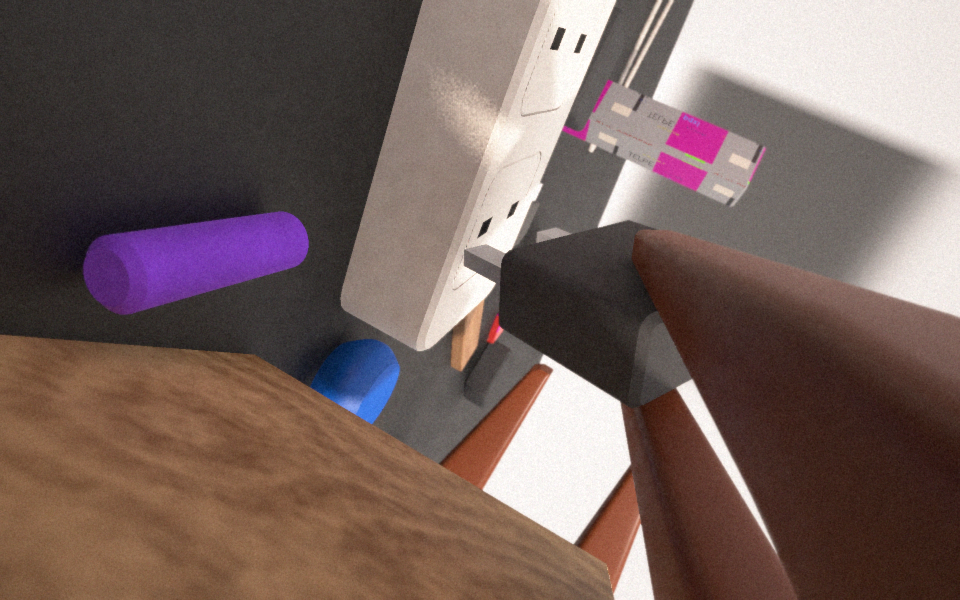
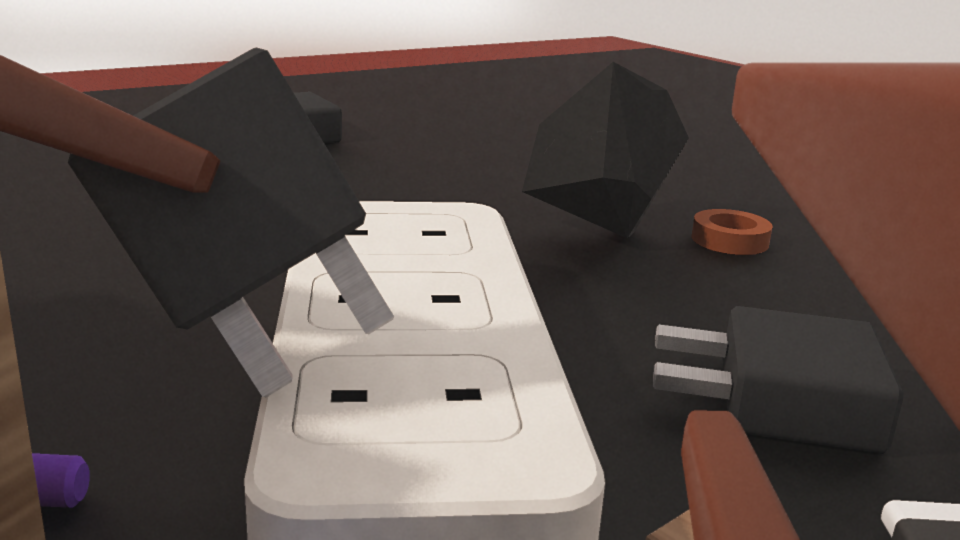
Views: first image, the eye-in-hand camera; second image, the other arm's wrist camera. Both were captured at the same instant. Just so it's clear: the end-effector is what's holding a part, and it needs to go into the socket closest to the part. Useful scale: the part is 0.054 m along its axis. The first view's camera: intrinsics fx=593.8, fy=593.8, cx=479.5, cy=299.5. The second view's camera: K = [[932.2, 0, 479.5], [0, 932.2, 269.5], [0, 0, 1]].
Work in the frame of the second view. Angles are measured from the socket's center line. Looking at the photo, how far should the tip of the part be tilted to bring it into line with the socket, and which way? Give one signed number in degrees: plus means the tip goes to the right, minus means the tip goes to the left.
-31°

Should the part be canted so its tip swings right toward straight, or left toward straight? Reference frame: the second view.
Left

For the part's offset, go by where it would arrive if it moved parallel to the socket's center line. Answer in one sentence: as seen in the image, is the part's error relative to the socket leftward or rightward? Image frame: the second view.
Its error is leftward.

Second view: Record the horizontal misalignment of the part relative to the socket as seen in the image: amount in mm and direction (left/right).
14.5 mm left

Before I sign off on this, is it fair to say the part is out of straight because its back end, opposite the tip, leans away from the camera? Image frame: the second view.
Yes

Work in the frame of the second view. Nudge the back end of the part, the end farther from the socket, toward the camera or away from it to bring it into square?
Toward the camera
